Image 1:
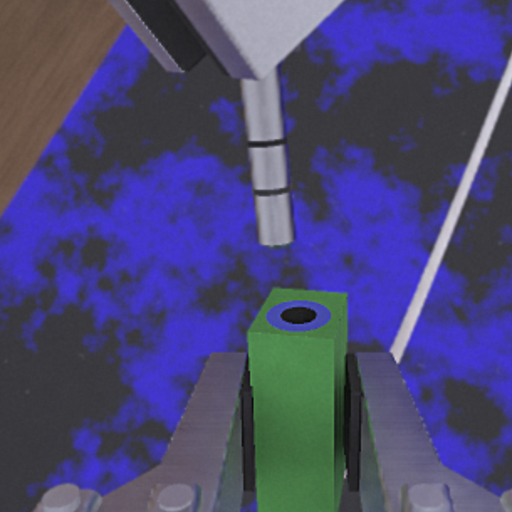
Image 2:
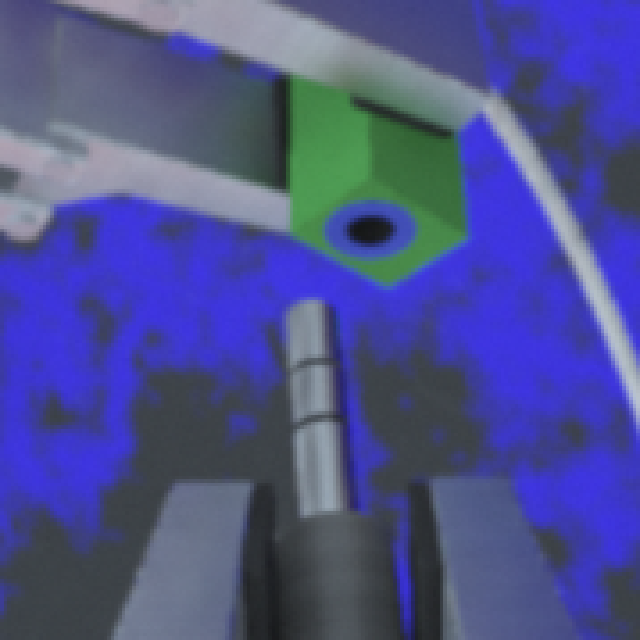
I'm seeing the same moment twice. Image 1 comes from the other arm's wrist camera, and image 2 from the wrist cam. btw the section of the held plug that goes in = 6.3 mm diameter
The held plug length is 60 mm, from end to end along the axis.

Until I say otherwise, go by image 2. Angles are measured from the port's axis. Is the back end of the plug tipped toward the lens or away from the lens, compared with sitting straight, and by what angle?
Toward the lens, 2°
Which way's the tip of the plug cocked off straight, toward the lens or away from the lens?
Away
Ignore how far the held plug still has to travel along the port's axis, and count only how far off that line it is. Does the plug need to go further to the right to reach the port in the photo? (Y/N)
Y
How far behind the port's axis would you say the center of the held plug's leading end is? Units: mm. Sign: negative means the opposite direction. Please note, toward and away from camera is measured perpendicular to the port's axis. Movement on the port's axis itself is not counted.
-8.3
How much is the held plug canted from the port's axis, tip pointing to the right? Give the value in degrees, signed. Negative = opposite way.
-5
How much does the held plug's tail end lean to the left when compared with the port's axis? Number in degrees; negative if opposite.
-5
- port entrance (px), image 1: [298, 315]
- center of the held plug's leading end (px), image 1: [277, 244]
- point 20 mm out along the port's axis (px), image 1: [296, 217]
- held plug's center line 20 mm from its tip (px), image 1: [265, 121]
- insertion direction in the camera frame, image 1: [0.02, 0.94, 0.34]
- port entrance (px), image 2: [370, 230]
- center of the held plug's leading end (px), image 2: [311, 310]
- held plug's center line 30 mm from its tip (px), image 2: [333, 539]
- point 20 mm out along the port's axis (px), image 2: [374, 354]
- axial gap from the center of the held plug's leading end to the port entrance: 18.8 mm
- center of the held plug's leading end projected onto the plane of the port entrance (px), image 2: [312, 192]
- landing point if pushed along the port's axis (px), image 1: [281, 345]
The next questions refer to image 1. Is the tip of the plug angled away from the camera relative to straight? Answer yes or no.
no
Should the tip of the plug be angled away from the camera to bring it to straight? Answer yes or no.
yes
